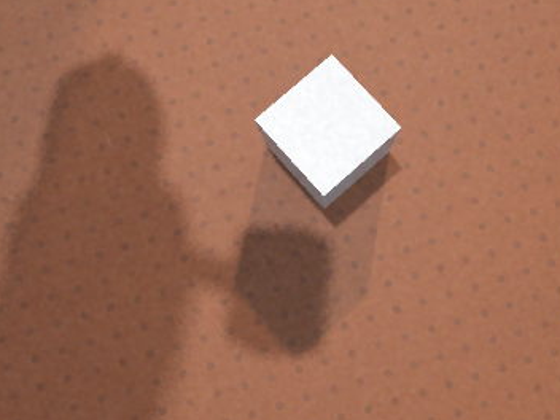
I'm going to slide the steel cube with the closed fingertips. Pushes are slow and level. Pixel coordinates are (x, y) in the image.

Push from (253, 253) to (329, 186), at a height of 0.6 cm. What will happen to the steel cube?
It slides, and turns counterclockwise by about 15° (seen from above).
